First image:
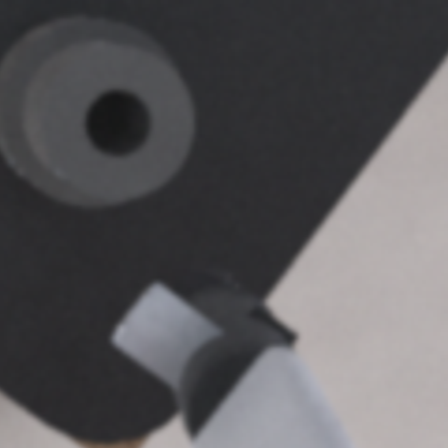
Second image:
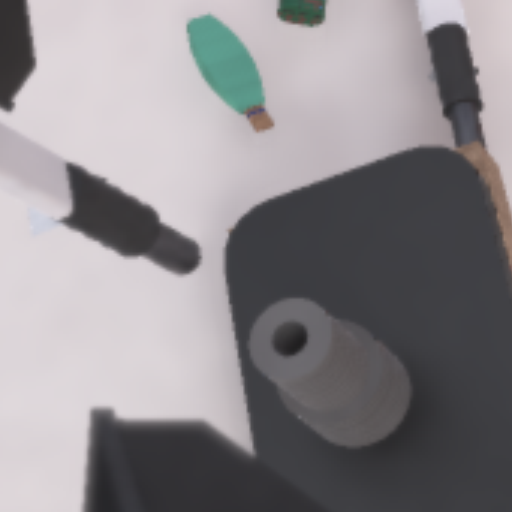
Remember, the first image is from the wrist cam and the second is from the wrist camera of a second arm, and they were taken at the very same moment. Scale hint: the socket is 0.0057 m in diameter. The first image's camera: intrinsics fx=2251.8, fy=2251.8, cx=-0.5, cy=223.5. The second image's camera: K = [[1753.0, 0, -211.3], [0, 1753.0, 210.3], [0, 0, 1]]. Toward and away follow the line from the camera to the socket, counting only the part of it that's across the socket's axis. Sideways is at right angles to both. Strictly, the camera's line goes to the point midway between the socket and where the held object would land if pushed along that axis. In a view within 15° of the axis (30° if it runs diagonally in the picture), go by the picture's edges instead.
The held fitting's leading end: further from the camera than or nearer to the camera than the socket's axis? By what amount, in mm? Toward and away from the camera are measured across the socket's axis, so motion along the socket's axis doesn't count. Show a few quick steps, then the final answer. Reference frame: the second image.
Leading end at (188, 259), socket at (289, 338)
Gap along the axis ≈ 44.1 mm
Pushed straight in, it lands at (328, 376)
Its miss has a component of 54.5 px nearer to the camera
Scale that way ≈ 6.05 px/mm
Offset = 54.5 / 6.05 = 9.0 mm
Answer: Nearer, 9.0 mm

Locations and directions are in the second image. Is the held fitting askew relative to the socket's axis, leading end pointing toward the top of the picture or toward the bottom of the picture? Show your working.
Leading end at (188, 259)
30 mm back along its center line: (59, 188)
If it were straight, that would be at (68, 160)
The difference has a component of 28.0 px toward the bottom of the picture
At about 8.68 px/mm, that's 28.0 / 8.68 = 3.2 mm
Its tail end leans asin(3.2 / 30) = 6° that way, so its leading end points toward the top of the picture
Answer: Up
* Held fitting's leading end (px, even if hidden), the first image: (205, 302)
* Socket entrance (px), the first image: (118, 123)
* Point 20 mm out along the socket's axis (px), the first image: (157, 139)
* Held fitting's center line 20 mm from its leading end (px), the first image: (233, 370)
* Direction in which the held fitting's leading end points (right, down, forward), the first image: [0.01, -0.16, 0.99]
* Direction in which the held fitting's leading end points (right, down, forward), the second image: [0.66, 0.29, 0.70]
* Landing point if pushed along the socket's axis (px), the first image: (107, 229)

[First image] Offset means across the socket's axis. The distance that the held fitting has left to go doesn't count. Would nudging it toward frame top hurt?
No

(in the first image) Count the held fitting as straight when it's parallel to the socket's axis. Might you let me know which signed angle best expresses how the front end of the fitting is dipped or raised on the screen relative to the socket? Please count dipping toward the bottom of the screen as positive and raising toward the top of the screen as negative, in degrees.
-3°
